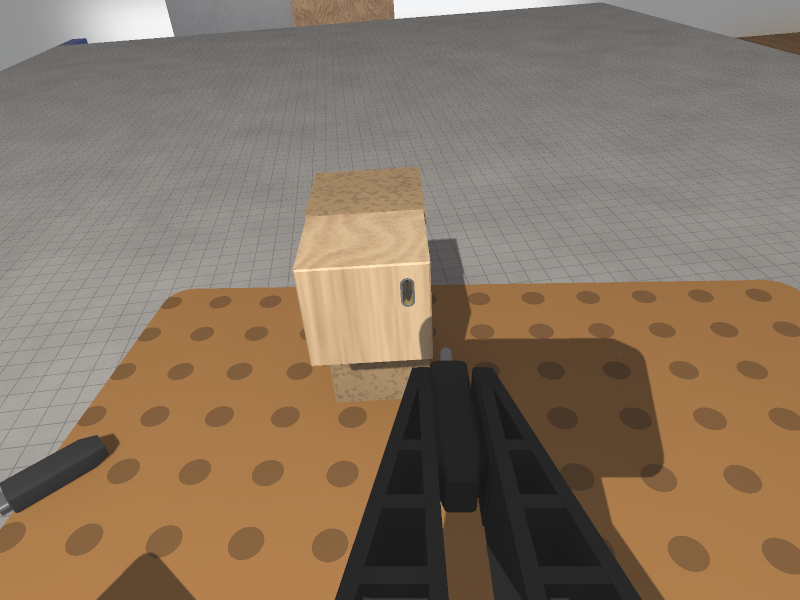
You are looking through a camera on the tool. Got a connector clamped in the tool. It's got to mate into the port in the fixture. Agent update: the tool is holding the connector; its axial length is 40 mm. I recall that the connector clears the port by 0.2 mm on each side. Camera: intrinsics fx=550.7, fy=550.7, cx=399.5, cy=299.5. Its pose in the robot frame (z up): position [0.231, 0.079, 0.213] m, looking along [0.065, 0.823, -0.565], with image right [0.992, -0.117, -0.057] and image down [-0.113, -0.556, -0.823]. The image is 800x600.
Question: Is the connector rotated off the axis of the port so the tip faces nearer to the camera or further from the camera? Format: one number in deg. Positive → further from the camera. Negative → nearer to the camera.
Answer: 4.1
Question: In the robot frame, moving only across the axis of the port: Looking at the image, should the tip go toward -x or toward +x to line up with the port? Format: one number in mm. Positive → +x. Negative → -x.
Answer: -7.9
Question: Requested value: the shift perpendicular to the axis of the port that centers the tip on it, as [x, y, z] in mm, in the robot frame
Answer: [-7.9, 0.7, -0.3]
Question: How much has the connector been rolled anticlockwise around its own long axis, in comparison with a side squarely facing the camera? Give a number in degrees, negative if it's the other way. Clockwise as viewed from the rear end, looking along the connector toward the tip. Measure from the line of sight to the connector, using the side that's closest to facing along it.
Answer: -7.8
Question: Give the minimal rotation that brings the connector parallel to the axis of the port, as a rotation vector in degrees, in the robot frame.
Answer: [4, 0, 1]
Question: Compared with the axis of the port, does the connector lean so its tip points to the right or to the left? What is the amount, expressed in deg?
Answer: right, 1.0°
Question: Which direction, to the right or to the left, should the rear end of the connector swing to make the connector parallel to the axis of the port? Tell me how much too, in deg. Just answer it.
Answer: right, 1.0°
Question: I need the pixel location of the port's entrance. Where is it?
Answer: (407, 292)
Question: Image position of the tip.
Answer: (445, 360)
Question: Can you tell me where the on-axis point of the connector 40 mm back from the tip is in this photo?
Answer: (461, 496)
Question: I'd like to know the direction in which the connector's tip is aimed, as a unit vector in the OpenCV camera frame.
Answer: [0.00, -0.51, 0.86]
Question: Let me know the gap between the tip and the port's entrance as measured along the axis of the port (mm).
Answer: 31.1 mm
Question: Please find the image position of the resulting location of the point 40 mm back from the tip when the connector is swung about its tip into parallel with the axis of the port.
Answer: (465, 505)
